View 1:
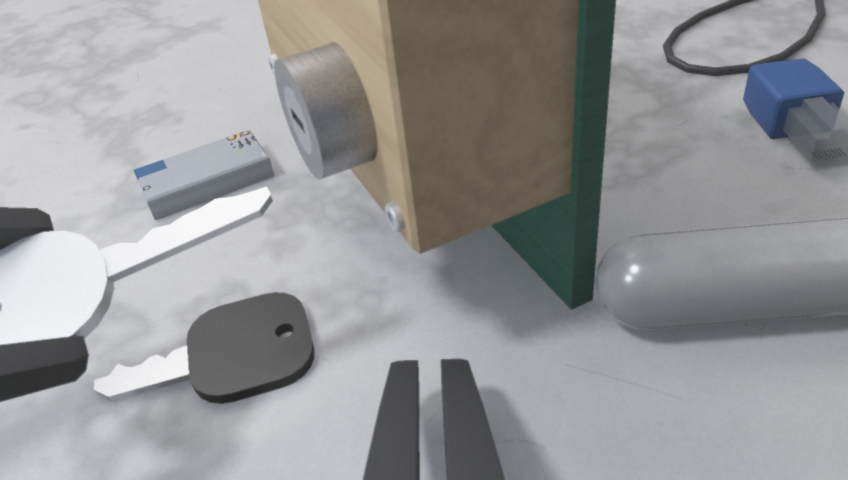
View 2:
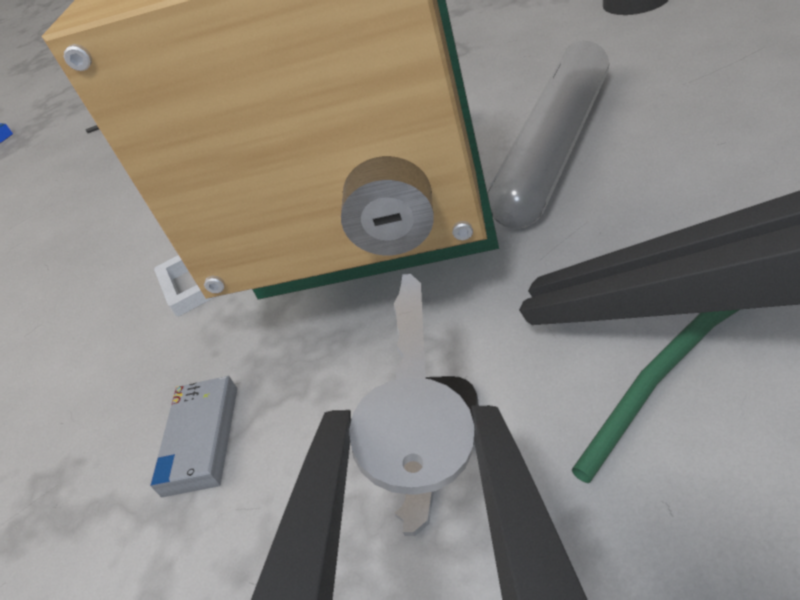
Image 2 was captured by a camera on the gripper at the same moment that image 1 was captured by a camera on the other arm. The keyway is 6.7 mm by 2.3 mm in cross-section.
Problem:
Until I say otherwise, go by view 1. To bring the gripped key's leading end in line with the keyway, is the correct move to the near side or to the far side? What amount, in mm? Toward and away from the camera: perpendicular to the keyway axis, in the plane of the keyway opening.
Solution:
4.9 mm to the near side
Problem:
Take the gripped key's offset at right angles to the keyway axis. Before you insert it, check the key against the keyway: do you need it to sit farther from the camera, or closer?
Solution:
Closer
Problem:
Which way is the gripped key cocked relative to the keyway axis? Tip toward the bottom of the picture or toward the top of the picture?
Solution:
up
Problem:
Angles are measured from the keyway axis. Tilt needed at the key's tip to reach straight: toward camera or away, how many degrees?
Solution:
Away, 4.2°
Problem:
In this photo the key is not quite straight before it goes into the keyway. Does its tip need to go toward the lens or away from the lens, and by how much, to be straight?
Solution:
Away from the lens, 4.2°
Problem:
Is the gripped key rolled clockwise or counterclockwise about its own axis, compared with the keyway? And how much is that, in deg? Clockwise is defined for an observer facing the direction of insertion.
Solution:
13.2 deg clockwise
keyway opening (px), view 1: [298, 120]
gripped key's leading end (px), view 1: [269, 193]
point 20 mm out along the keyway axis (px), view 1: [185, 158]
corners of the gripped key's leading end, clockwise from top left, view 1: [266, 186], [270, 194], [273, 200], [269, 193]
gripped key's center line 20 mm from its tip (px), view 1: [163, 240]
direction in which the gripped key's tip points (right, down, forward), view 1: [0.88, -0.42, 0.21]
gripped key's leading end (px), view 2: [406, 277]
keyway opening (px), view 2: [387, 219]
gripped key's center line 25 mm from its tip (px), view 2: [409, 362]
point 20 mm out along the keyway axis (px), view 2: [387, 275]
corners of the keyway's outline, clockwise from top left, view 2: [372, 218], [399, 212], [402, 220], [374, 226]
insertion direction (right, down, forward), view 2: [-0.02, -0.68, 0.74]
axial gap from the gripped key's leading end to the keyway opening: 8.5 mm
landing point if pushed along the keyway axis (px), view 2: [406, 254]
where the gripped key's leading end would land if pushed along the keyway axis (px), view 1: [313, 178]
